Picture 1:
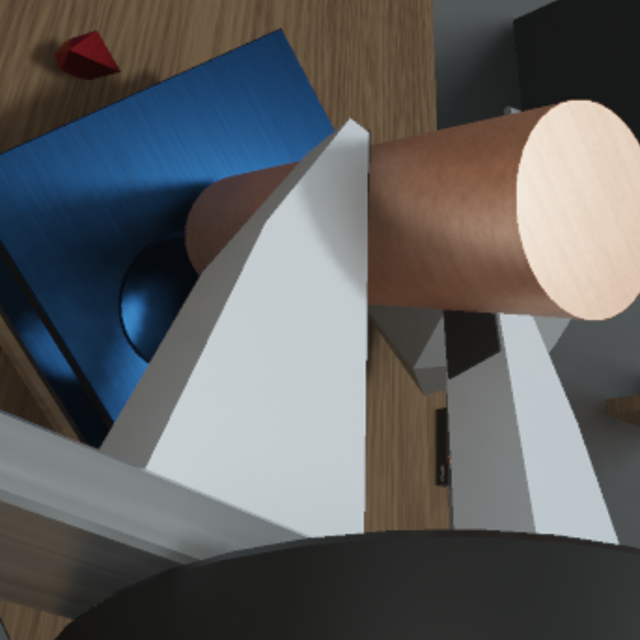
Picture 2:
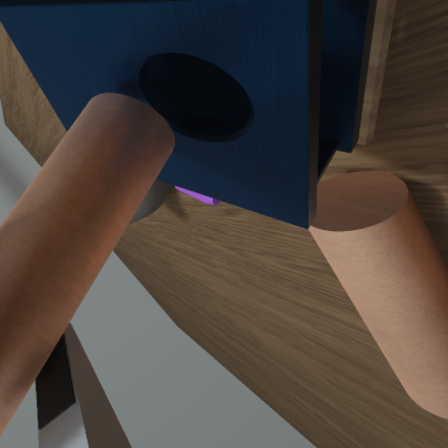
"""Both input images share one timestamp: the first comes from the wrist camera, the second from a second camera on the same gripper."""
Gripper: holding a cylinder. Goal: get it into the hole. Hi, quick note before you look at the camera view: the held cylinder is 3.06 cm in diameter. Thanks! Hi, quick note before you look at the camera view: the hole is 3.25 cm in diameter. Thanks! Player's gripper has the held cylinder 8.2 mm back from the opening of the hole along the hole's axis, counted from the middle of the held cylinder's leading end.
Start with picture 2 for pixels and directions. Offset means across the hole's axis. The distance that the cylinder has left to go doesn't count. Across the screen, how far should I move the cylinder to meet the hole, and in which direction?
10 mm to the right
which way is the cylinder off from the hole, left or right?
left
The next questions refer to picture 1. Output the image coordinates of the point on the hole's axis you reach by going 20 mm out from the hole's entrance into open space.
(226, 297)
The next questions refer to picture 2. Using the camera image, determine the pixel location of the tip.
(128, 128)
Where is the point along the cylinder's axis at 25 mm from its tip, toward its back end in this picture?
(88, 187)
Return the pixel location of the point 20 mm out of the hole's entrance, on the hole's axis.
(150, 154)
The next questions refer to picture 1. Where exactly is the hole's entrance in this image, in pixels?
(189, 300)
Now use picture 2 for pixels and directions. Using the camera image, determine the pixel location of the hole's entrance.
(188, 100)
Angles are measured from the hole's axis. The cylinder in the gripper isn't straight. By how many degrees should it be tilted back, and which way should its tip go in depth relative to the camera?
5°, tip toward the camera
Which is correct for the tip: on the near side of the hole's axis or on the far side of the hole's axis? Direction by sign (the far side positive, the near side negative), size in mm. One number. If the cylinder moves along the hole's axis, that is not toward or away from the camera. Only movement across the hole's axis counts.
17
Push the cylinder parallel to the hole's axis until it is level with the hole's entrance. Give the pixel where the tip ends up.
(142, 109)
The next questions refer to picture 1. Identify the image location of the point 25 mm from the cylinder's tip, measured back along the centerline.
(291, 230)
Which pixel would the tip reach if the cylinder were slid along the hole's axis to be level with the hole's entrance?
(228, 237)
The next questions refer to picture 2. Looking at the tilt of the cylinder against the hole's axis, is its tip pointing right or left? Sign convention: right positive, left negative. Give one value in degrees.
-3
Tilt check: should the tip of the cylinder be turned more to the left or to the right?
right
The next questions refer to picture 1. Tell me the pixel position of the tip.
(243, 234)
